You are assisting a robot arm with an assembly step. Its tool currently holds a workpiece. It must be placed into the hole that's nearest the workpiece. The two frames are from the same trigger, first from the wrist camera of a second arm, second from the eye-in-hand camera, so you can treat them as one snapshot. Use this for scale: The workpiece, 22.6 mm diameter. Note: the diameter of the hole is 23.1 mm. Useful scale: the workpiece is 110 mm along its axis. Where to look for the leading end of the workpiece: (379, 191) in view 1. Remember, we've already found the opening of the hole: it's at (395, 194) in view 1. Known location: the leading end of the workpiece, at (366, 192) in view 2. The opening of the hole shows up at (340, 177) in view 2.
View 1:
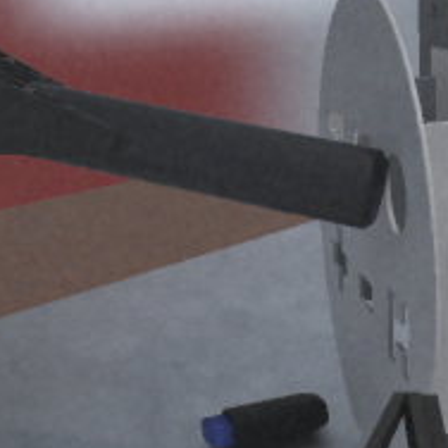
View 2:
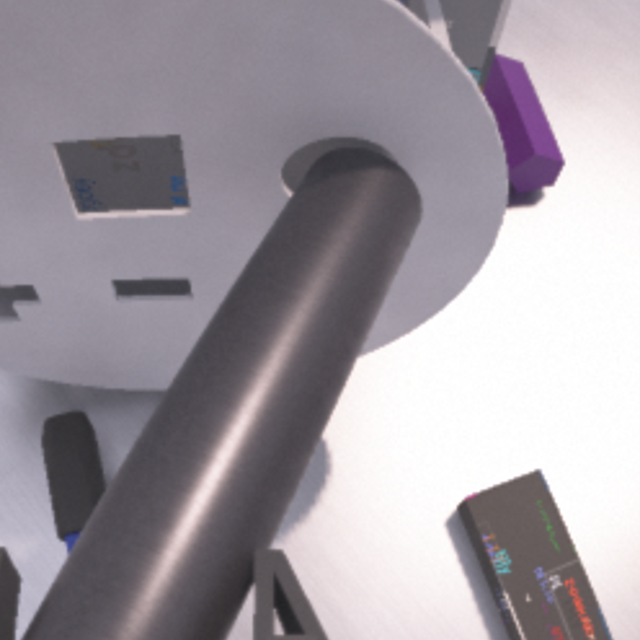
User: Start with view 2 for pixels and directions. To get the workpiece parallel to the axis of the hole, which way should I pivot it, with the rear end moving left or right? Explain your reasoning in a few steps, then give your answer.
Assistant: Tip at (366, 192)
50 mm back along its center line: (259, 387)
If it were straight, that would be at (385, 445)
The difference has a component of 118.9 px left
At about 6.6 px/mm, that's 118.9 / 6.6 = 18.0 mm
Its rear end leans asin(18.0 / 50) = 21° that way, so its tip points right
So: right

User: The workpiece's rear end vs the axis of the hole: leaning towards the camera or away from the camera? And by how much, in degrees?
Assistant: 16° towards
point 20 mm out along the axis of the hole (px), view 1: (325, 199)
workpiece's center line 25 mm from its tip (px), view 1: (292, 173)
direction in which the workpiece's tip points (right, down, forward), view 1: [0.94, 0.22, -0.25]
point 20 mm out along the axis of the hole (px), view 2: (346, 261)
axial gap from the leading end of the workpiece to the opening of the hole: 5.6 mm
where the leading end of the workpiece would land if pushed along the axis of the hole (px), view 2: (364, 170)
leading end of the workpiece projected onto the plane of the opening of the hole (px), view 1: (399, 189)

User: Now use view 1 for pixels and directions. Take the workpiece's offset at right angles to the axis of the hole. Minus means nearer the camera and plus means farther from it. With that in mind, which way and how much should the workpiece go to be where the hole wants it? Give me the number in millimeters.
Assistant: +4.7 mm

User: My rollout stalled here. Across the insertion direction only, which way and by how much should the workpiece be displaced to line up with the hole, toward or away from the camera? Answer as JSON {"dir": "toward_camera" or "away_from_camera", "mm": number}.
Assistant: {"dir": "away_from_camera", "mm": 4.7}
